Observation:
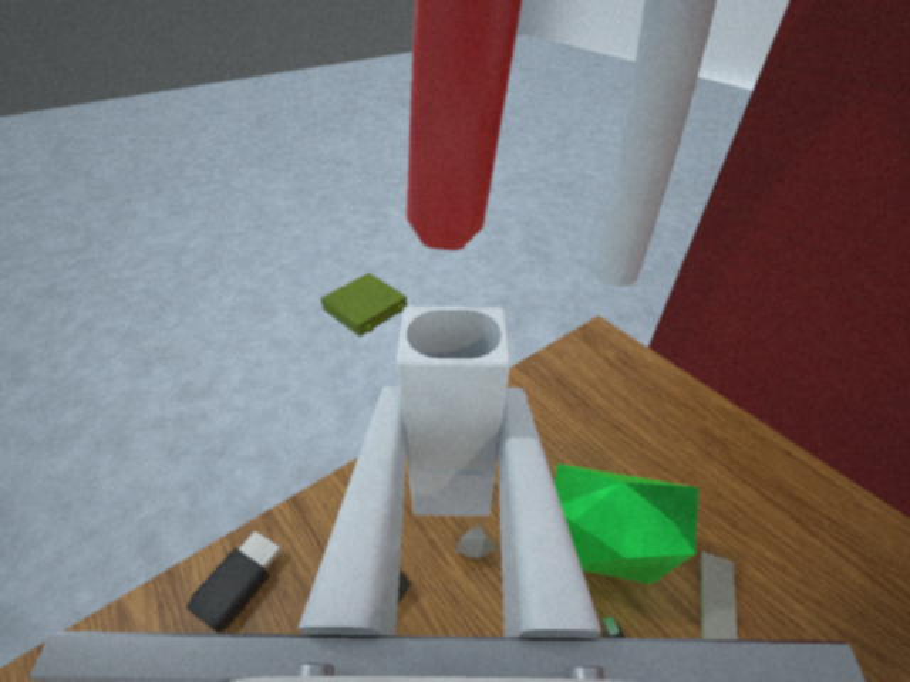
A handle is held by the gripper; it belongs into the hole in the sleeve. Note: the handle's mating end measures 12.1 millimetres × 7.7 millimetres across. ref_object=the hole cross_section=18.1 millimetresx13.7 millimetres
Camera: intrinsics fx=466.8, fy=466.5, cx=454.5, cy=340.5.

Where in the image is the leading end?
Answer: (443, 241)

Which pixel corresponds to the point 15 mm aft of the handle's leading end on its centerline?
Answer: (452, 147)

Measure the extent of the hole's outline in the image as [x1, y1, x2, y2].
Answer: [406, 309, 501, 359]

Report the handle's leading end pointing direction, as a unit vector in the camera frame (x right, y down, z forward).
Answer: [-0.11, 0.72, 0.69]

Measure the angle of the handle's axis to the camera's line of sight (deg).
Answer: 58

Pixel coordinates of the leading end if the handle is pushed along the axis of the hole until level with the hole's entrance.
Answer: (443, 333)

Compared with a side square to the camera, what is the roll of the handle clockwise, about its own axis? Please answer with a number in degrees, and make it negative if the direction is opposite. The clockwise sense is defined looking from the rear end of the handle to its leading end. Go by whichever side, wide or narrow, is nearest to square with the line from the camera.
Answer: -2
